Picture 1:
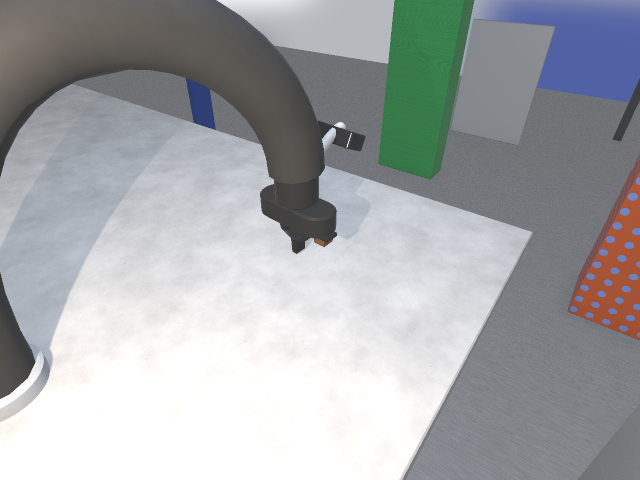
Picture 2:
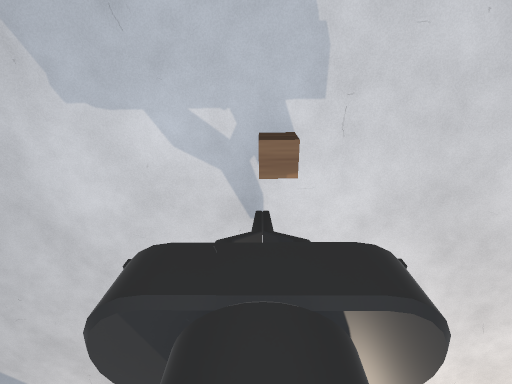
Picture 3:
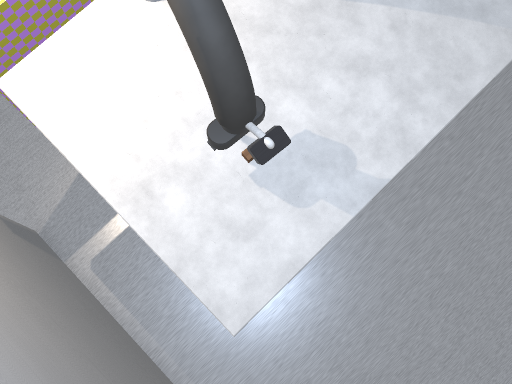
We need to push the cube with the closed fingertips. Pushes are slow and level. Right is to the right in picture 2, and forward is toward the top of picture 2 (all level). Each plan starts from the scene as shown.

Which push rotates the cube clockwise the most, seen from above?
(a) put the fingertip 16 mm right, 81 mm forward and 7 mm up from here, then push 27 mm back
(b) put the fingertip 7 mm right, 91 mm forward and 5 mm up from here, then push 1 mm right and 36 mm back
(a)

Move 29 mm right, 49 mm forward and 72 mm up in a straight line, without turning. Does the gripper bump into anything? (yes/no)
no

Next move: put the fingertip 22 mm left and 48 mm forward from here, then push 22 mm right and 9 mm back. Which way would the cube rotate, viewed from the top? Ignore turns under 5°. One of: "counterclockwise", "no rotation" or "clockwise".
counterclockwise

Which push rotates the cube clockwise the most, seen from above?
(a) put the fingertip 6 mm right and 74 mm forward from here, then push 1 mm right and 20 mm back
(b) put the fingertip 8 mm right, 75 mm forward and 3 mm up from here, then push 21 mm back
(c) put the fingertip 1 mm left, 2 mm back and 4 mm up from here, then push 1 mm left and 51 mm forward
(c)

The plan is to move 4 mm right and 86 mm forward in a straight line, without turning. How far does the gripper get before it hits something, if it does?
About 28 mm

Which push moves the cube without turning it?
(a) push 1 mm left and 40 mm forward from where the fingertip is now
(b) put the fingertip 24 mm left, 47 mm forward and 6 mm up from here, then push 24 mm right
(b)

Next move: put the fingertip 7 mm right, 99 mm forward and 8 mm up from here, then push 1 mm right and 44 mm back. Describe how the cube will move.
It slides along with almost no turn.

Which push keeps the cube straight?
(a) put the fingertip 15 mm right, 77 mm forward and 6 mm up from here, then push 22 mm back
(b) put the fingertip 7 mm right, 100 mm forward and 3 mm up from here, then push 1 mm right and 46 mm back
(b)

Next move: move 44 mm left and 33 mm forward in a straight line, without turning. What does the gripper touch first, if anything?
Nothing

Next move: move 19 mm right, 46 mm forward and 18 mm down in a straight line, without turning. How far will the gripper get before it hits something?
About 21 mm
